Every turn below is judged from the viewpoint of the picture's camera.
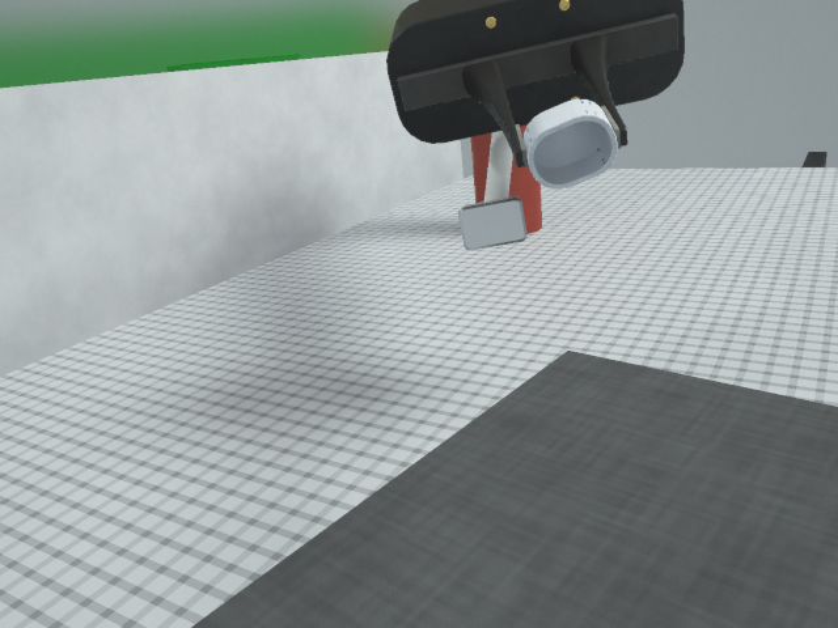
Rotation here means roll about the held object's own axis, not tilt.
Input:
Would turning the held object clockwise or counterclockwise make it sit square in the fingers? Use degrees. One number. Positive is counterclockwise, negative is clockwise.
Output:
-12
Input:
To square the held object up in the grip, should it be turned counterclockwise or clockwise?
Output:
Clockwise
